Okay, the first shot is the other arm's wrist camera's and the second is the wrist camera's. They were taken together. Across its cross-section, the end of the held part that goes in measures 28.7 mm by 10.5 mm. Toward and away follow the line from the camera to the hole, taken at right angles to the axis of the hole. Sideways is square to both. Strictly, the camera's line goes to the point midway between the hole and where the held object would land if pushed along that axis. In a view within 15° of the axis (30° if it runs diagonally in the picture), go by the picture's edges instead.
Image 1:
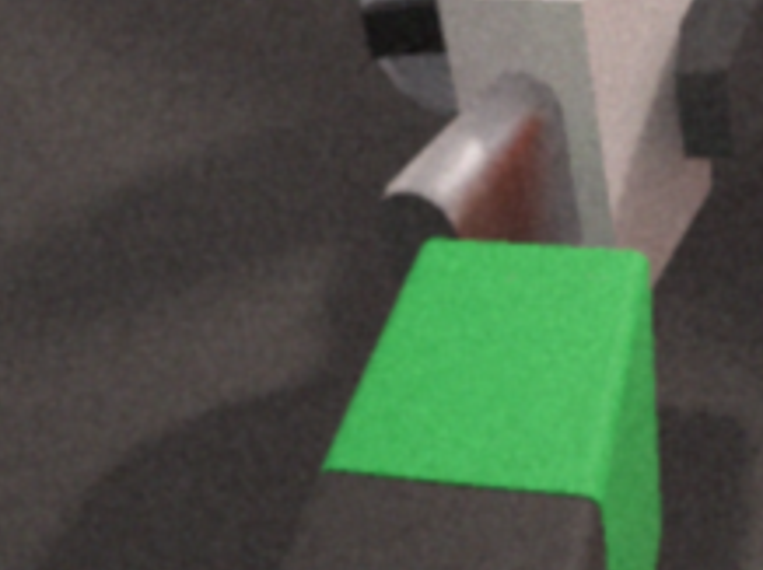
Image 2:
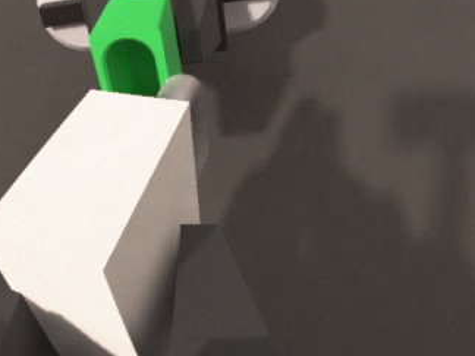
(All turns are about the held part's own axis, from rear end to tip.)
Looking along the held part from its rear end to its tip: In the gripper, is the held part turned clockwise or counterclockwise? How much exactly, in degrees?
counterclockwise, 2°

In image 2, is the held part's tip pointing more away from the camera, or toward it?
away

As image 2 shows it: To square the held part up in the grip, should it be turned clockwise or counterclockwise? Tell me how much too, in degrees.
clockwise, 2°

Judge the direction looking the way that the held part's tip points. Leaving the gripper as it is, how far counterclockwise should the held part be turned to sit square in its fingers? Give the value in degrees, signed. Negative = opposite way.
-2
